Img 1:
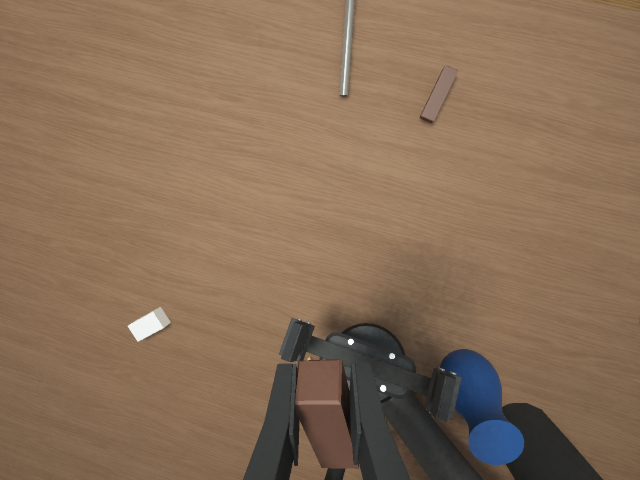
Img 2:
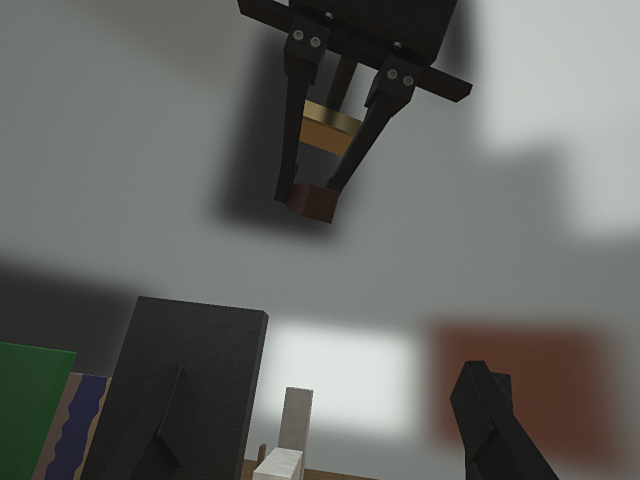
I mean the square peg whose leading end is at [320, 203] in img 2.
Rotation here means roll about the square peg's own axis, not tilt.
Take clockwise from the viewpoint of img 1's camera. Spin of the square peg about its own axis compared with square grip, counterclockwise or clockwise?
clockwise
